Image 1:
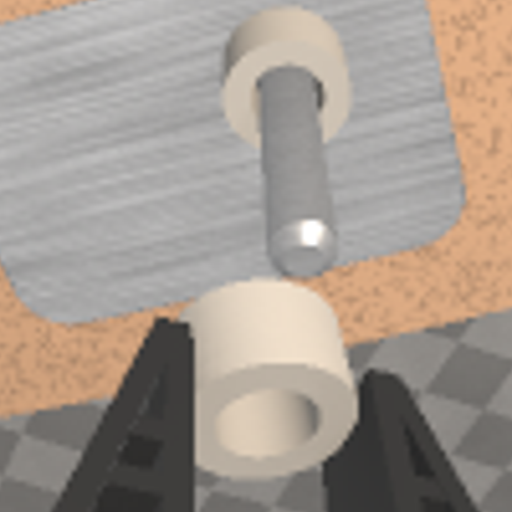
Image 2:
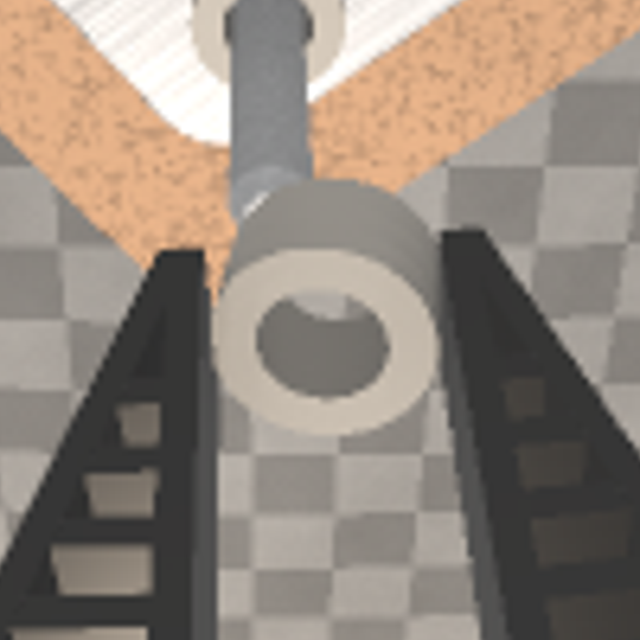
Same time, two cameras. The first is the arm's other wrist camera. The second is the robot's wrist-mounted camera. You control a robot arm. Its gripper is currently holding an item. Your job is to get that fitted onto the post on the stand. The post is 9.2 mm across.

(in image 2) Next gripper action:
Tilt the item's back end 8 deg right and 4 deg away from the camera, pivoting on its leading end. Move the item 6.1 mm left and 3.2 mm away from the camera. Then push it straight on.
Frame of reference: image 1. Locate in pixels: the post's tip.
(304, 260)
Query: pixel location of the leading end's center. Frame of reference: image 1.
(252, 340)
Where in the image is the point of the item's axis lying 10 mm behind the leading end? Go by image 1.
(264, 405)
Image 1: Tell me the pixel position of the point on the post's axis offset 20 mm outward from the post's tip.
(314, 366)
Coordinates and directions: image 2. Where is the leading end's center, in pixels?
(336, 268)
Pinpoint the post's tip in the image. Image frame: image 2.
(271, 214)
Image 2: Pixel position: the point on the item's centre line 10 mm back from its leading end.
(325, 328)
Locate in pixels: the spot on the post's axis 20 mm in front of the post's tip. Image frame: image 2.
(274, 336)
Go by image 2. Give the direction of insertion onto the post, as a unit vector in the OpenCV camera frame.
[-0.04, -0.44, 0.90]
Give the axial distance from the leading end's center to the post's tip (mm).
14.2 mm
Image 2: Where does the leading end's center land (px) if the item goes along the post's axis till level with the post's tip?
(329, 186)
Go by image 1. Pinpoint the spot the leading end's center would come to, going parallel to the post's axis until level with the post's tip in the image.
(249, 267)
